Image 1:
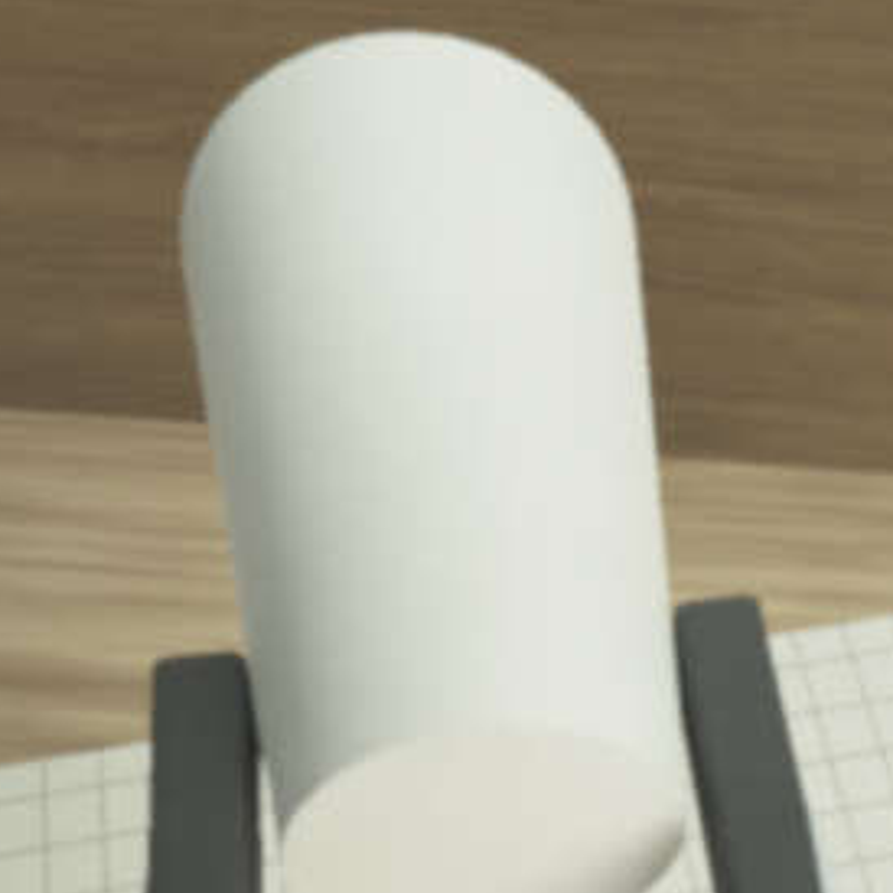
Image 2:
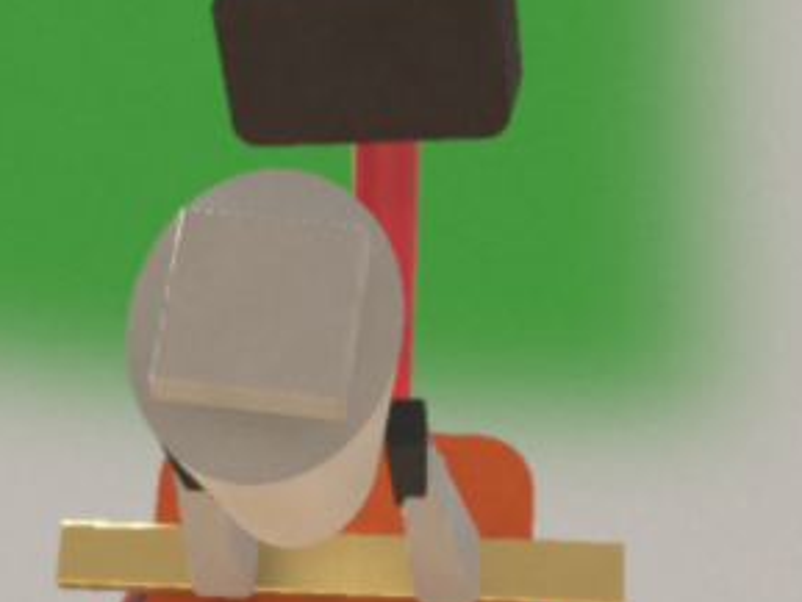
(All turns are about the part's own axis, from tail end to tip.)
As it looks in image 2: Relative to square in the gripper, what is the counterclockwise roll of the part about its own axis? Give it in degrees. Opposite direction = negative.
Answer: -5

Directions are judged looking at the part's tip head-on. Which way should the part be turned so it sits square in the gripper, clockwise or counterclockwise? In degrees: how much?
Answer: 5° counterclockwise

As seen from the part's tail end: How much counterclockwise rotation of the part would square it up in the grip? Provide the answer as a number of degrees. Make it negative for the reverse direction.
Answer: -5

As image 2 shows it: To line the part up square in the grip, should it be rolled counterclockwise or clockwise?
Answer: counterclockwise
